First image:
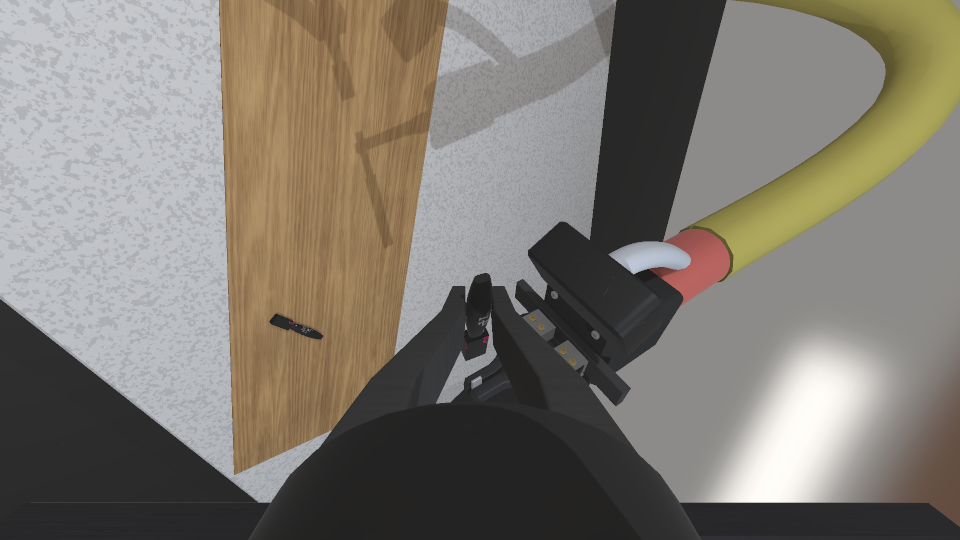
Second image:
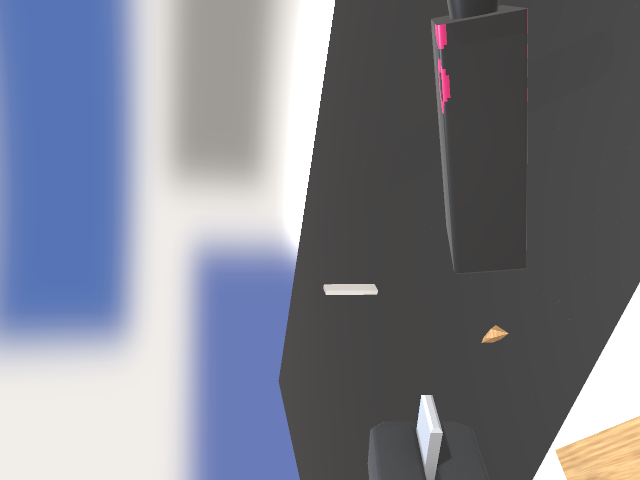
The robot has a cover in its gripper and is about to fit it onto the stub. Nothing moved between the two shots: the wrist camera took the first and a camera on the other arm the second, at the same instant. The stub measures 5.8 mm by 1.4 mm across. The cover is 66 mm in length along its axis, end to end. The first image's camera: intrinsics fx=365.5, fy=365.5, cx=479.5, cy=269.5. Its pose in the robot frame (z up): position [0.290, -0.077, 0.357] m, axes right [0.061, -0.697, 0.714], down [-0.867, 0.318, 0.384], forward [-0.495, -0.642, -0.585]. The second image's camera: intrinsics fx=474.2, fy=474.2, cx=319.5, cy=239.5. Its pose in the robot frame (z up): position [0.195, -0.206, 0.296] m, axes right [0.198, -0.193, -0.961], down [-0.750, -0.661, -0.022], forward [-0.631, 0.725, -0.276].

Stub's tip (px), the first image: [476, 378]
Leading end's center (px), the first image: [473, 351]
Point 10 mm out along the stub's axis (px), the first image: [476, 369]
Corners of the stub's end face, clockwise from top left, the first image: [470, 380], [480, 375], [481, 377], [472, 382]
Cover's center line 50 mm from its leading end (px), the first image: [479, 301]
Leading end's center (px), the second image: [482, 246]
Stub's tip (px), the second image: [431, 411]
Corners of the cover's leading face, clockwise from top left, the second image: [446, 226], [505, 220], [527, 271], [454, 276]
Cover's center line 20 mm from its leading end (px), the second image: [473, 29]
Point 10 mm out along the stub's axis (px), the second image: [441, 347]
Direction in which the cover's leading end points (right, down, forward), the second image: [0.18, 0.89, 0.43]
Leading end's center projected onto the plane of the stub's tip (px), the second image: [451, 411]
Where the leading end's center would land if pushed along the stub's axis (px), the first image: [474, 375]

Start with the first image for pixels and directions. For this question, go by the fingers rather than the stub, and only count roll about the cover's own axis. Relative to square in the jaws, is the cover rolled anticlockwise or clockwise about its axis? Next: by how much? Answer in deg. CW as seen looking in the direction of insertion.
Anticlockwise, 23°

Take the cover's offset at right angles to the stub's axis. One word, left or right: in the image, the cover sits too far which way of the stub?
left

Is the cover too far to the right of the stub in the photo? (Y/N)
N

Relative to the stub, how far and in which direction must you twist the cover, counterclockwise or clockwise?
Twist it 9° counterclockwise.

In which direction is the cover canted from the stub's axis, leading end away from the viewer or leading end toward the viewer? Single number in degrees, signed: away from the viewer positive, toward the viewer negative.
10

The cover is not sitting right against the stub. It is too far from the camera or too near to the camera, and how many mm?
Too far from the camera, by 2 mm.

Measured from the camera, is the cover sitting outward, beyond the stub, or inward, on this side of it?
Outward
